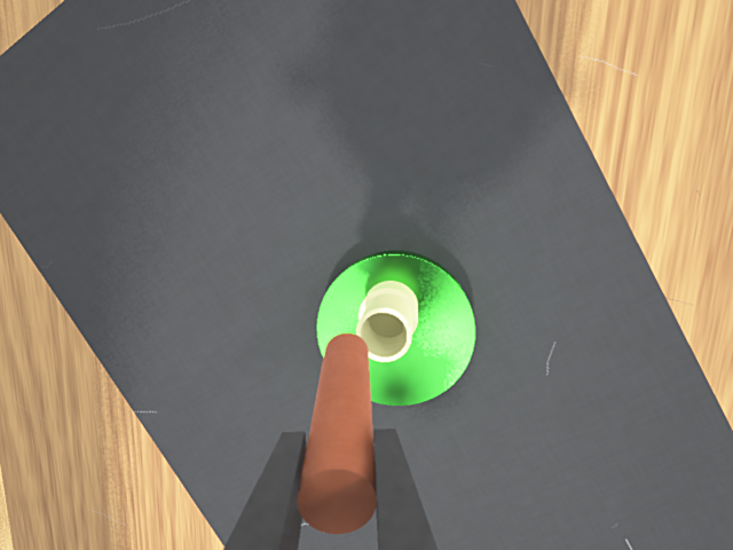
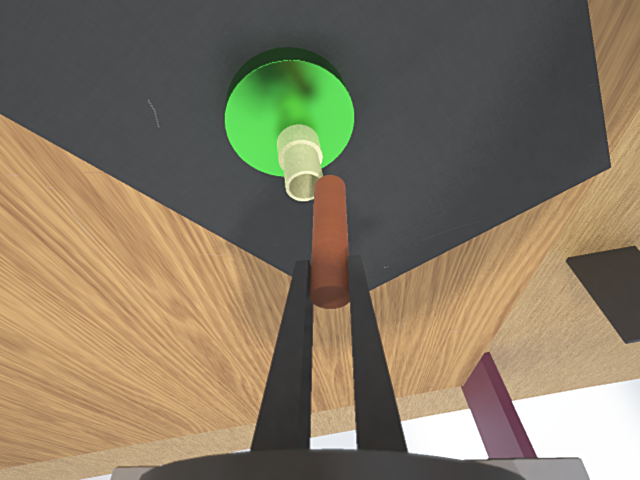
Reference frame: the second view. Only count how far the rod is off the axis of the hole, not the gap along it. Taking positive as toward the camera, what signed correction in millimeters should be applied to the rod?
-4 mm
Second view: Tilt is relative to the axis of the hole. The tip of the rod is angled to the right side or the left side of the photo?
It is angled to the right side.
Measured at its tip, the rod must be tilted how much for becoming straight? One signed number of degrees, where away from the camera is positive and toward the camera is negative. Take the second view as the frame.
-4°
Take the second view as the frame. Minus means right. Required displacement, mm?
11 mm
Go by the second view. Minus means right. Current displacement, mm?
-11 mm
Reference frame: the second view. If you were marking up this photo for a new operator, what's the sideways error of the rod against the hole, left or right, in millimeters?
Right, 11 mm
